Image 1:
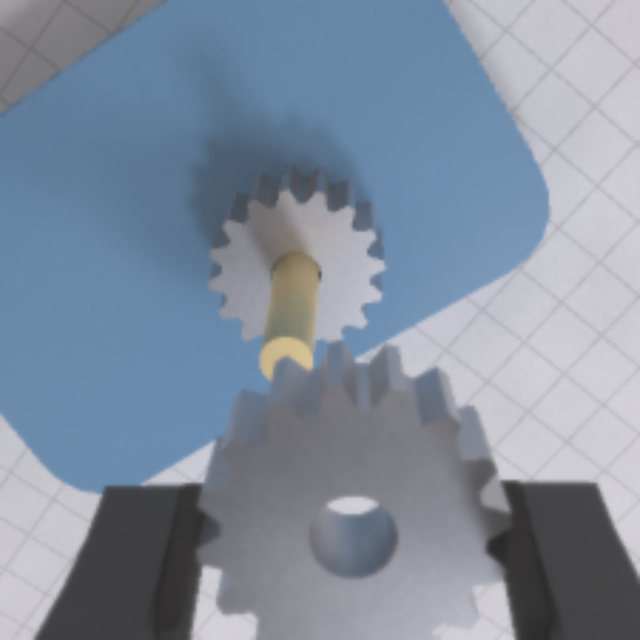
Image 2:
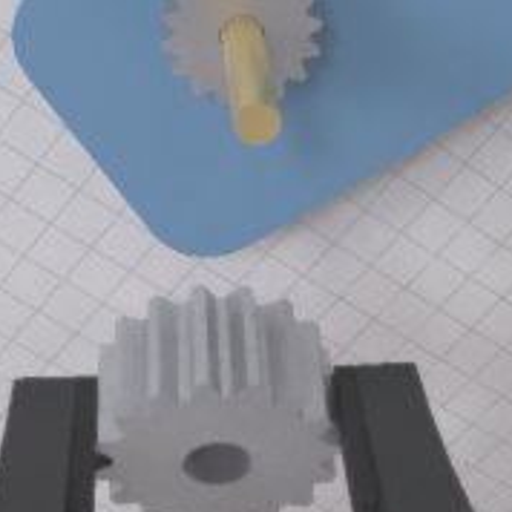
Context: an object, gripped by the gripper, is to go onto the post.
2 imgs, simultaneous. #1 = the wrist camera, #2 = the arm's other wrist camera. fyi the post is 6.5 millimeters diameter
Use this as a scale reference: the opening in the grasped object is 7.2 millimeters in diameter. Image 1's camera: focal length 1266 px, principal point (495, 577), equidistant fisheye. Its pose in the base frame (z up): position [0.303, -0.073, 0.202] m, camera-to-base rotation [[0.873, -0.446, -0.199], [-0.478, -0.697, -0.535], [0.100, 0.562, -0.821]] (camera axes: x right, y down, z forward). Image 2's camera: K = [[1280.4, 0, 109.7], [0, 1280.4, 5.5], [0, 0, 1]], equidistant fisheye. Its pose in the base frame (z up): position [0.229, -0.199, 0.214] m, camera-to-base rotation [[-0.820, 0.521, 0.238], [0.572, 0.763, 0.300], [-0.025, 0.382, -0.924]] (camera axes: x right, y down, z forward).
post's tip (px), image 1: (286, 361)
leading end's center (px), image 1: (352, 477)
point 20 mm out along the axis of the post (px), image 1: (278, 438)
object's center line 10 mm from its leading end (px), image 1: (353, 520)
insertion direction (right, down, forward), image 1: [-0.10, -0.56, 0.82]
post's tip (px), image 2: (257, 124)
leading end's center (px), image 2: (213, 366)
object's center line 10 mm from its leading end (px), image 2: (216, 436)
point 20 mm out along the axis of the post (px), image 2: (269, 200)
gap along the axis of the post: 42.3 mm
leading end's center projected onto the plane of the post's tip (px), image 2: (199, 176)
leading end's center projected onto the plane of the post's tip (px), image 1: (352, 302)

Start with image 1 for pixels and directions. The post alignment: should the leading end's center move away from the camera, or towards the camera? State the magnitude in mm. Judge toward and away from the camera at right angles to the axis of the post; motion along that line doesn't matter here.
8.3 mm away

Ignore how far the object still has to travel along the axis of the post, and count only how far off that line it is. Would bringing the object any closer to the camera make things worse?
Yes

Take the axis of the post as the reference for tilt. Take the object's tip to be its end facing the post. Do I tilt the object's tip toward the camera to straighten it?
Yes.

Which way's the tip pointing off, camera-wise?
Away from the camera.
